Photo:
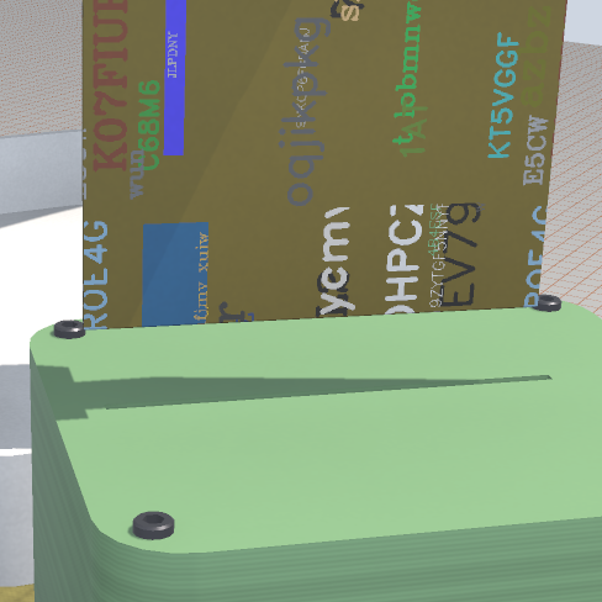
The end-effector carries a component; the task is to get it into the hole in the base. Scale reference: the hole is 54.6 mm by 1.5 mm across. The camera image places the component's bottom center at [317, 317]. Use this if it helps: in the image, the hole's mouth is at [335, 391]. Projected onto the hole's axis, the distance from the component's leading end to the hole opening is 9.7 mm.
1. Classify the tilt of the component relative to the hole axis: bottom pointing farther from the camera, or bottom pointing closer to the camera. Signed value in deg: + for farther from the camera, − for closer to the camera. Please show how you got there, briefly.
If it were straight, the component would be seen about 71° from end-on
It's seen about 70° from end-on
Its upper end leans 71 - 70 = 1° closer to the camera, so its bottom points farther from the camera
Final answer: +1

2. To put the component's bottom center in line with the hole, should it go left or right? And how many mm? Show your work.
Bottom at [317, 317], hole at [335, 391]
Gap along the axis ≈ 9.7 mm
Pushed straight in, it lands at [314, 396]
Its miss has a component of 21.0 px left
Scale that way ≈ 8.53 px/mm
Offset = 21.0 / 8.53 = 2.5 mm
Final answer: 2.5 mm right
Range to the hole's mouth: 20.4 cm
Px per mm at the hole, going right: 8.5
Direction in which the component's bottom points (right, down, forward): [-0.04, 0.93, 0.36]
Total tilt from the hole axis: 1 degree
